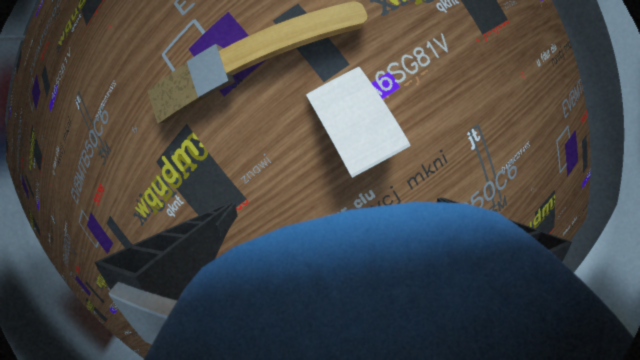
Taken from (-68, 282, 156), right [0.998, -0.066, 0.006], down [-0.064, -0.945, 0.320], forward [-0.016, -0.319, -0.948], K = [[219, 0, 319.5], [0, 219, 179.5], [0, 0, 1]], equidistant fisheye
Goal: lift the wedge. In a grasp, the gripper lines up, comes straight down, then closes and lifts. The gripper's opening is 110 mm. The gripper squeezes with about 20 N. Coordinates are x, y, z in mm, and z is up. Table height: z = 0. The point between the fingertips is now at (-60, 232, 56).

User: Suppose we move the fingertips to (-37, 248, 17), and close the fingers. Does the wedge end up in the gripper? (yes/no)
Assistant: no

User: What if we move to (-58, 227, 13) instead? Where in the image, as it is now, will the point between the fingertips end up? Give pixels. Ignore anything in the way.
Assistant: (339, 188)

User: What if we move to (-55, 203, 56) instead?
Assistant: (350, 252)
